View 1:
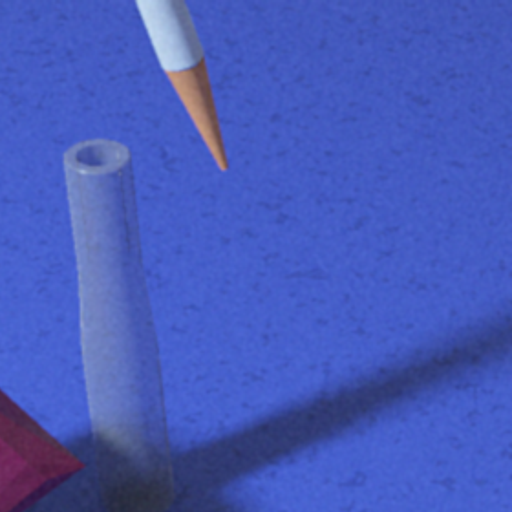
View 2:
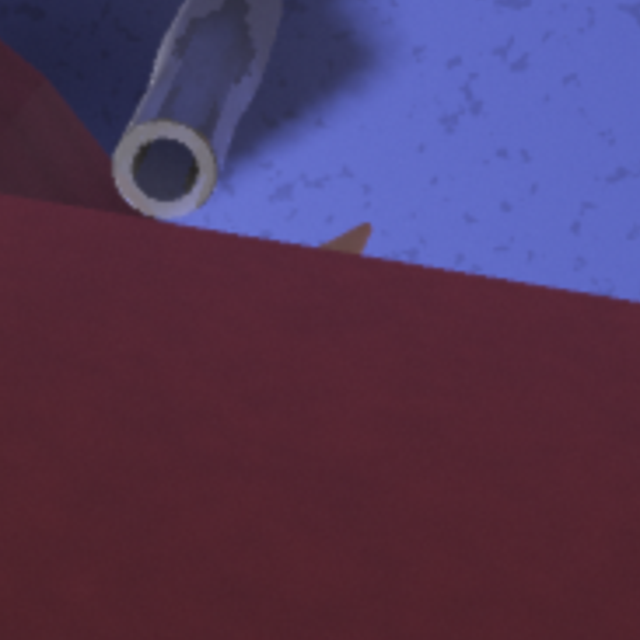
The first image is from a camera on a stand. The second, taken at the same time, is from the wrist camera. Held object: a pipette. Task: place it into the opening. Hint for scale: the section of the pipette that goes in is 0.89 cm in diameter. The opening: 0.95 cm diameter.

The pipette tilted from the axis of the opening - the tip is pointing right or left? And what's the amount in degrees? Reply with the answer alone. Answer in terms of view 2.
Right, 15.5 degrees
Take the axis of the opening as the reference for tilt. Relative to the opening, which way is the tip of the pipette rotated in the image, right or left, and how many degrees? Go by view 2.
Right, 15.5 degrees
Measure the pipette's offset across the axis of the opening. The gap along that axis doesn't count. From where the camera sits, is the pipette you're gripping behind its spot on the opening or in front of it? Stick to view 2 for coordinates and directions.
Behind
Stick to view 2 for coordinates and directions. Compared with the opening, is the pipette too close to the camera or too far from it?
Too far
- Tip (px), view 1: (225, 167)
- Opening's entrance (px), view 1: (97, 155)
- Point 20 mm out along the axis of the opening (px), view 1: (87, 73)
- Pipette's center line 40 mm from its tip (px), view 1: (161, 4)
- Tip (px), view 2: (366, 228)
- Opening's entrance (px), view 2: (165, 169)
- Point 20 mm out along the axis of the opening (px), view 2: (142, 222)
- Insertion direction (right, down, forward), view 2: [0.08, -0.22, 0.97]
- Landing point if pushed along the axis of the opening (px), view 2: (366, 227)
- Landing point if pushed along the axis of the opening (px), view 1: (225, 169)
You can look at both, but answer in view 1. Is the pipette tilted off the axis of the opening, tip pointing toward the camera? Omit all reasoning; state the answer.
Yes
